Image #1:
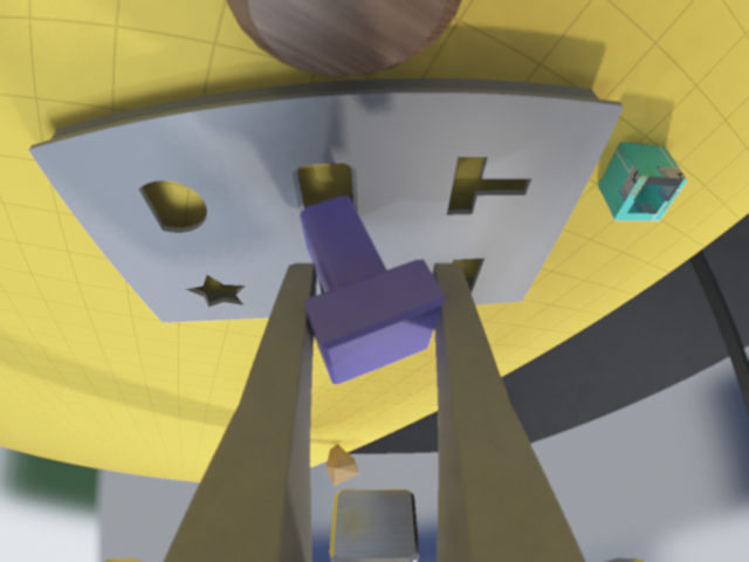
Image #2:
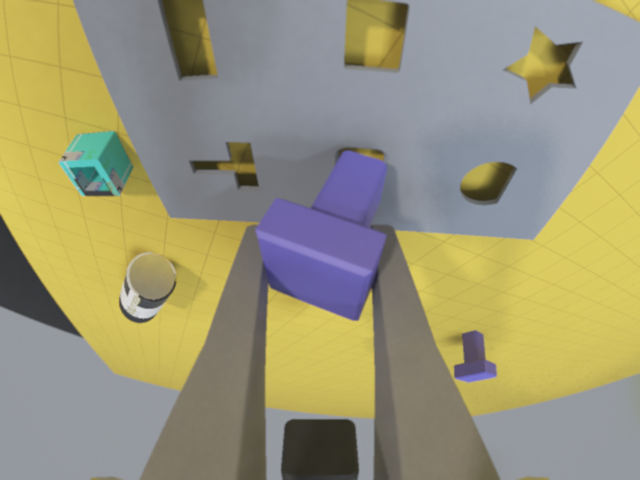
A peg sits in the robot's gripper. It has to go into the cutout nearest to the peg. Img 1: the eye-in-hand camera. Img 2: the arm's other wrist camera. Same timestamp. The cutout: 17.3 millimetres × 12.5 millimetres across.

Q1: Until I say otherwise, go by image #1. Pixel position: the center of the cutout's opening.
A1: (326, 193)
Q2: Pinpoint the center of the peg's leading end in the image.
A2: (327, 225)
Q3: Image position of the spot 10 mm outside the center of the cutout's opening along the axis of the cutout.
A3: (326, 226)
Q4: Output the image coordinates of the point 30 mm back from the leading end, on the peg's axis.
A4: (378, 335)
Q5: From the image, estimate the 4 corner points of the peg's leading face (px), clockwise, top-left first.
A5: (298, 210), (350, 193), (352, 238), (307, 253)
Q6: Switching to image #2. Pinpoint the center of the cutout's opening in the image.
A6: (359, 173)
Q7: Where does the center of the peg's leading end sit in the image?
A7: (361, 179)
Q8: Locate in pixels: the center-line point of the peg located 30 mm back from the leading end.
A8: (316, 271)
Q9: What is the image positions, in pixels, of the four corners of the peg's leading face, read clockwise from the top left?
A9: (342, 148), (388, 162), (379, 207), (338, 193)
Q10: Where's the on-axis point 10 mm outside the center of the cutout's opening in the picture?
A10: (359, 200)
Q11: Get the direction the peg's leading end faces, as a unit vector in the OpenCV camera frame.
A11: [0.39, -0.76, 0.53]
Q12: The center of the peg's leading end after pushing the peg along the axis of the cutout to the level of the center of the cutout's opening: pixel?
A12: (361, 162)
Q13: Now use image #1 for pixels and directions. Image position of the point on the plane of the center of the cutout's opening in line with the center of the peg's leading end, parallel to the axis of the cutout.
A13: (327, 205)
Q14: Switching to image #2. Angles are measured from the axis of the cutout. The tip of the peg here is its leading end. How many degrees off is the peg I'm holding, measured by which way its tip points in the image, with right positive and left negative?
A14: 19°
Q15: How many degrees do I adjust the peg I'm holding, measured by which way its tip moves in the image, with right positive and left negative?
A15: -19°
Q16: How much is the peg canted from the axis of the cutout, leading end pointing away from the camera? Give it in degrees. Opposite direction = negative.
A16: 4
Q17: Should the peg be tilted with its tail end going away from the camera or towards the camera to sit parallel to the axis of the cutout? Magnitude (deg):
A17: Away, 4°
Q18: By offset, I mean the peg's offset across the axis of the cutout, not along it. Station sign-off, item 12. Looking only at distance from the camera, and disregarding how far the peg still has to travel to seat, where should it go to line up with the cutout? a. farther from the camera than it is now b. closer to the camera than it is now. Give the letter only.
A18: a
